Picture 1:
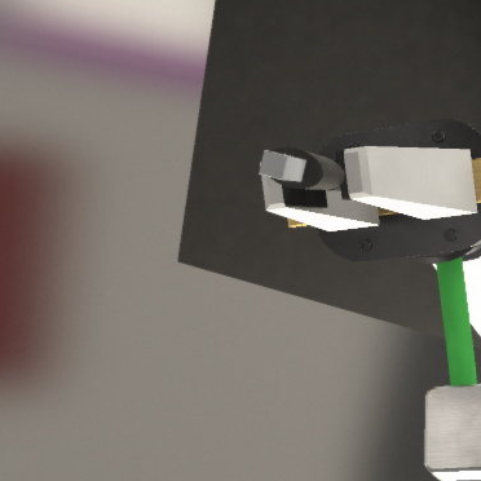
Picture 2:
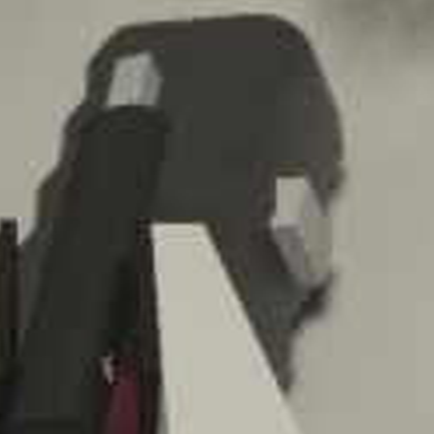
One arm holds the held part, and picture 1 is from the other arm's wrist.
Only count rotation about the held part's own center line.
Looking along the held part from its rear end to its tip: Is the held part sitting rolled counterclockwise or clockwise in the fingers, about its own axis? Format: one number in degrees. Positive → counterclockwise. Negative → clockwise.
22
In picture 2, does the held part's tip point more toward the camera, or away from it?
away
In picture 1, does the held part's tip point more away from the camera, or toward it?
toward
